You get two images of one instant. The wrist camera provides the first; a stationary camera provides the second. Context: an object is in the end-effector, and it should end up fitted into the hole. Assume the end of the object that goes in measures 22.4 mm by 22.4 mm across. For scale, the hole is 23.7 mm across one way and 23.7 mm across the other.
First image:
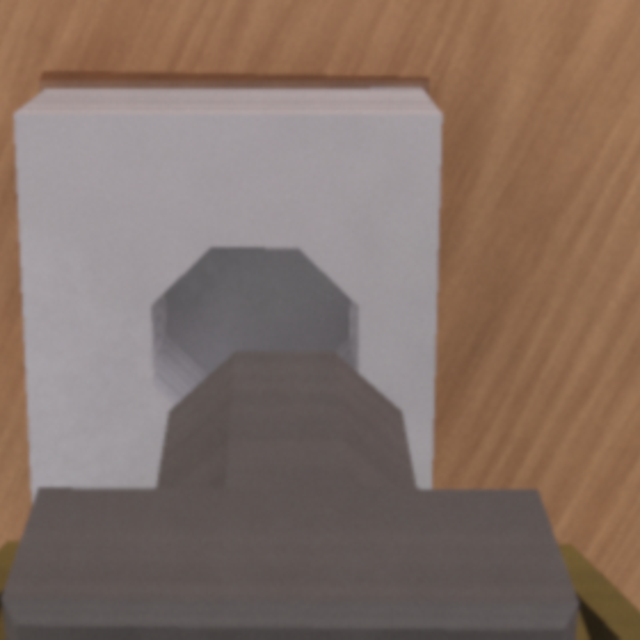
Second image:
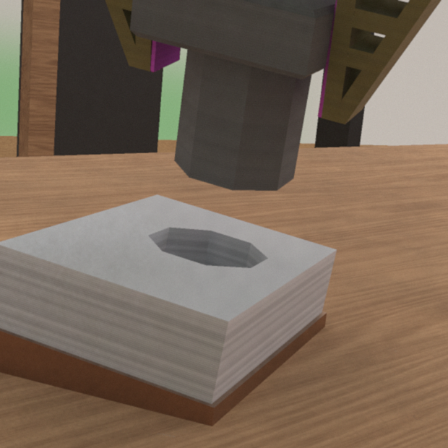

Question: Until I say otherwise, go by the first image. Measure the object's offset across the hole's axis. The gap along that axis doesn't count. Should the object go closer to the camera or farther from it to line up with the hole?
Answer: Closer
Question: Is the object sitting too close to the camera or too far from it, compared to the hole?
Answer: Too far
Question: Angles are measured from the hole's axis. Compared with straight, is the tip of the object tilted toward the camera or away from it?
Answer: The tip is tilted 8° toward the camera.
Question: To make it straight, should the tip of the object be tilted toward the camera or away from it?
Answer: The tip should be tilted 8° away from the camera.
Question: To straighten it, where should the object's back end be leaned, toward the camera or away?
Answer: It should be leaned toward the camera.
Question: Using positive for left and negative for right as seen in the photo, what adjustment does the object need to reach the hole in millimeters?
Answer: +3.4 mm
